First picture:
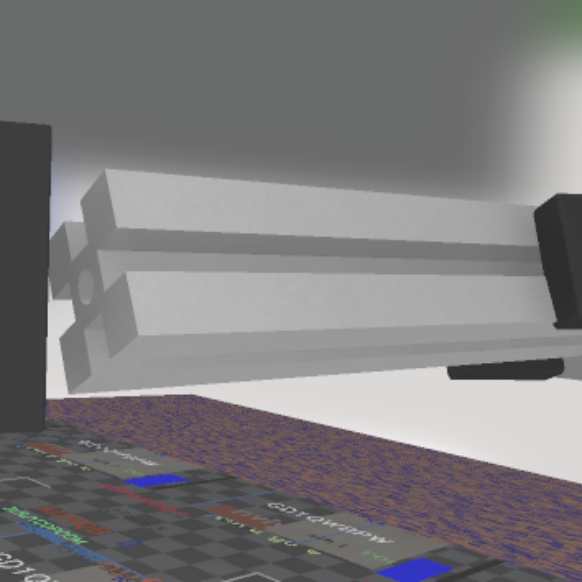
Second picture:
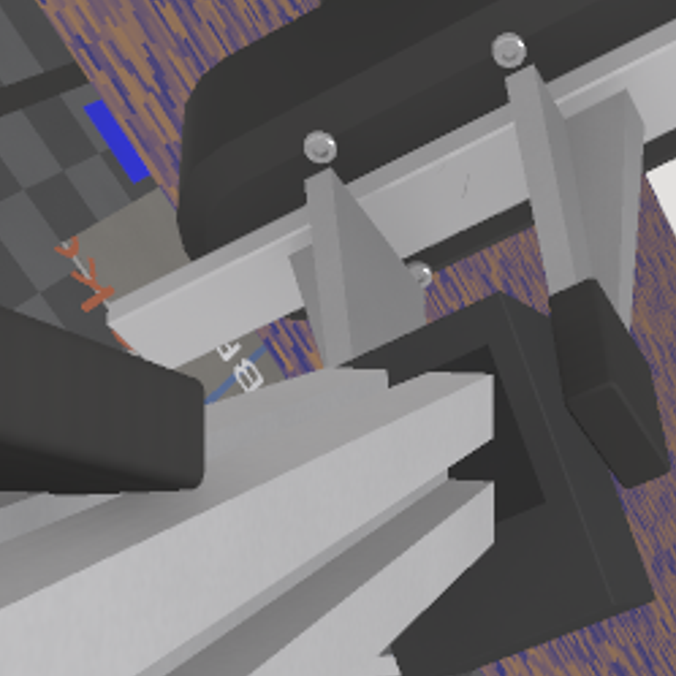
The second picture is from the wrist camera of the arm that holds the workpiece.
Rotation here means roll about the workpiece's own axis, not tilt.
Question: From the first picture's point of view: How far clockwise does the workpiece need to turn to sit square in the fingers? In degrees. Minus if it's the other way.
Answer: 4
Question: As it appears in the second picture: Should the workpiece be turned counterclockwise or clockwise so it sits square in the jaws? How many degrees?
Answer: Counterclockwise, 4°
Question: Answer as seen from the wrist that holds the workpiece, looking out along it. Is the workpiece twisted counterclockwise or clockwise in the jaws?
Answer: Clockwise
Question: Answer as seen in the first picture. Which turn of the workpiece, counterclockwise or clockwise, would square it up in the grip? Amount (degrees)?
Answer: Clockwise, 4°
